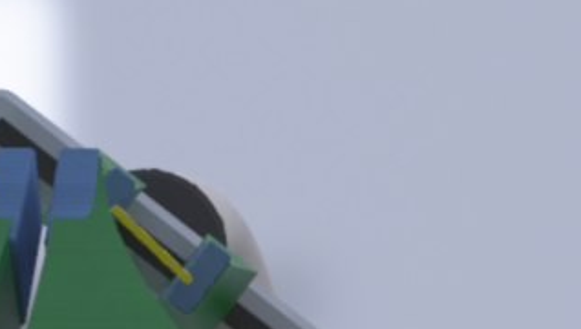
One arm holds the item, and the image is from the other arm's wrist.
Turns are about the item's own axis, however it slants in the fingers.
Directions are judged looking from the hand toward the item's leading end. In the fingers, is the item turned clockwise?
no
